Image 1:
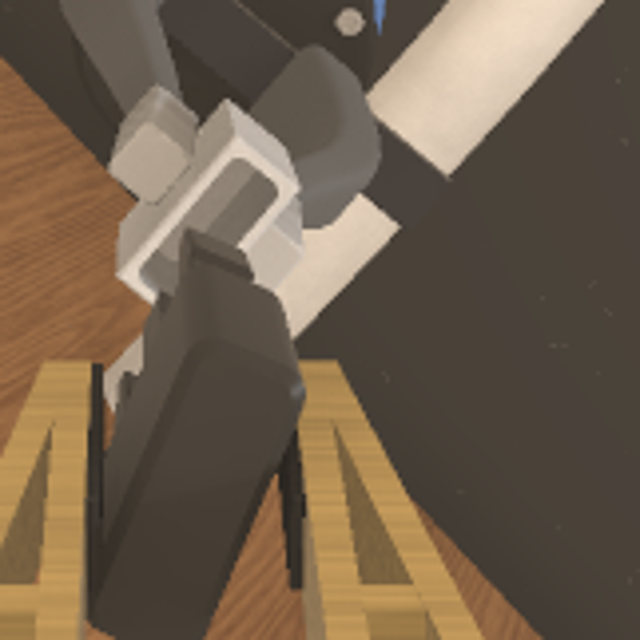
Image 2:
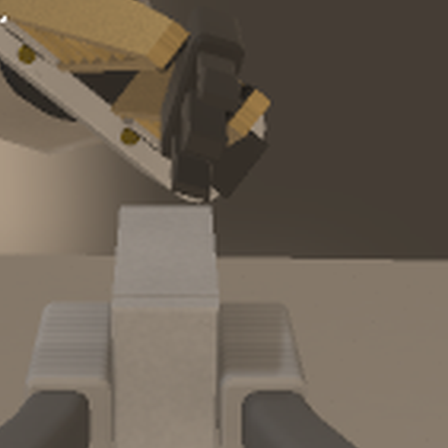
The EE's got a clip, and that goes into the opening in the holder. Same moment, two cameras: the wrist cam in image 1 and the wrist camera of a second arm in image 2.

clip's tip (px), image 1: [181, 319]
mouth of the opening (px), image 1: [208, 233]
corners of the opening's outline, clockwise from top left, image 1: [237, 152], [283, 190], [179, 313], [133, 275]
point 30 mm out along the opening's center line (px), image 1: [217, 294]
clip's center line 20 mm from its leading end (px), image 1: [185, 381]
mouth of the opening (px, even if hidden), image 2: [165, 297]
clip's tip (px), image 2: [205, 147]
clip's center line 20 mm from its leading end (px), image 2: [202, 111]
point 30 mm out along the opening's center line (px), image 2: [165, 210]
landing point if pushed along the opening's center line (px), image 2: [218, 292]
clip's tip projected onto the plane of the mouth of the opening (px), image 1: [173, 197]

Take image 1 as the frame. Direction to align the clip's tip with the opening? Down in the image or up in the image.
down

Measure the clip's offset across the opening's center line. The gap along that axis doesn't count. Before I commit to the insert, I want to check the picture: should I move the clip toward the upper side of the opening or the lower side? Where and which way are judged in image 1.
Move it toward the lower side in the picture.

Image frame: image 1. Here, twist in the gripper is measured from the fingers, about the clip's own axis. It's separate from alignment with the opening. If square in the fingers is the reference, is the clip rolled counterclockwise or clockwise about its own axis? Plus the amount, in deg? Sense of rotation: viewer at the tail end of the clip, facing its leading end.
23.2 degrees clockwise

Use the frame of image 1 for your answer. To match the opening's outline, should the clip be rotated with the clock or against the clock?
with

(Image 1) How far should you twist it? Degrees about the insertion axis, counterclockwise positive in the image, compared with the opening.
-16.8

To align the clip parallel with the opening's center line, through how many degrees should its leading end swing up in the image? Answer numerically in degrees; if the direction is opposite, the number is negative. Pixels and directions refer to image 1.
0.0
